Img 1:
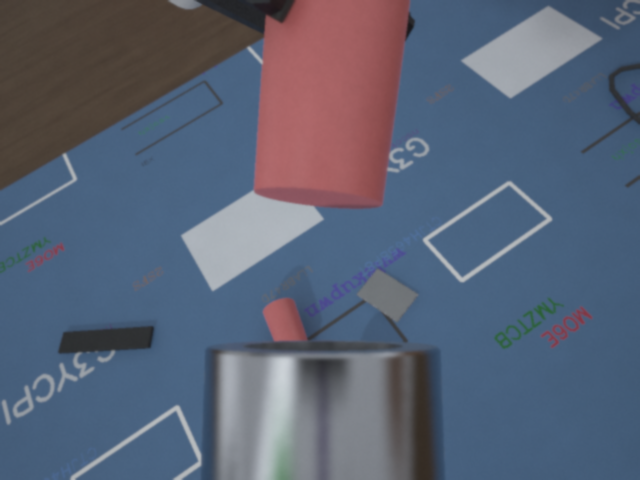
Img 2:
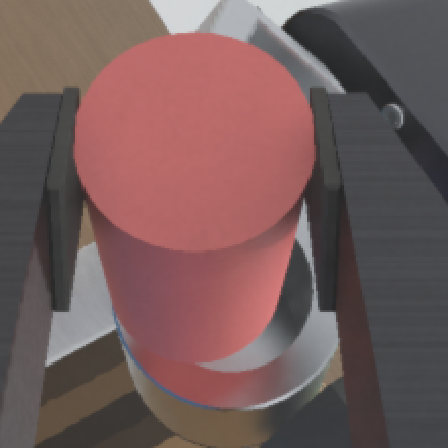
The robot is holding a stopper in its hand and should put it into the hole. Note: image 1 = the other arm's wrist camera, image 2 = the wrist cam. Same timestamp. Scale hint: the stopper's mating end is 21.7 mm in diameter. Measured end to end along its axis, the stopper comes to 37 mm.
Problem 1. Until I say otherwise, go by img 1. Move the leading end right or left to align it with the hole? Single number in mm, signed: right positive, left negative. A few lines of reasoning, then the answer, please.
Leading end at (318, 199), hole at (322, 345)
Gap along the axis ≈ 22.1 mm
Pushed straight in, it lands at (318, 343)
Its miss has a component of 4.9 px left
Scale that way ≈ 6.95 px/mm
Offset = 4.9 / 6.95 = 0.7 mm
Answer: 0.7

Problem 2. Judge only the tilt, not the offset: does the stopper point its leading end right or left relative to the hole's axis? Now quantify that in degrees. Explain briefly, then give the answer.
Leading end at (318, 199)
30 mm back along its center line: (337, 14)
If it were straight, that would be at (318, 21)
The difference has a component of 18.4 px right
At about 6.14 px/mm, that's 18.4 / 6.14 = 3.0 mm
Its rear end leans asin(3.0 / 30) = 6° that way, so its leading end points left
Answer: 6 degrees left

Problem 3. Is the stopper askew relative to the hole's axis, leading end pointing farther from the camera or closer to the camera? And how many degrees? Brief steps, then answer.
If it were straight, the stopper would be seen about 103° from end-on
It's seen about 98° from end-on
Its rear end leans 103 - 98 = 5° closer to the camera, so its leading end points farther from the camera
Answer: 5 degrees farther

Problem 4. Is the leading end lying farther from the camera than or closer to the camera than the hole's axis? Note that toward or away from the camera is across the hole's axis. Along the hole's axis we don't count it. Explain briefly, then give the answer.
Img 1: leading end at (318, 199), hole at (322, 345)
Img 2: leading end at (194, 277), hole at (230, 286)
Let g be the gap along the axis, d the offset away from img 1's camera, and s the offset to the right in img 1
s ≈ -0.7 mm
In img 1 it looks 22.4 mm out along the axis: 1.0 g + 0.06 d = 22.4
In img 2 it looks -4.2 mm across the axis (right is positive): -0.78 d - 0.63 s = -4.2
Solving: g = 22.0 mm, d = 6.0 mm
Answer: farther
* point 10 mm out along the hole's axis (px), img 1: (322, 273)
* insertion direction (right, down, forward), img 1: [0.00, 0.99, -0.16]
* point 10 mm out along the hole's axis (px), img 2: (231, 267)
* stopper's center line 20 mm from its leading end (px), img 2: (194, 208)
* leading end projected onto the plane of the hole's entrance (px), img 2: (196, 317)

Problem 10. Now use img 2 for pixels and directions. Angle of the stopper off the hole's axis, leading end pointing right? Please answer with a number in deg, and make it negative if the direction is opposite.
-1
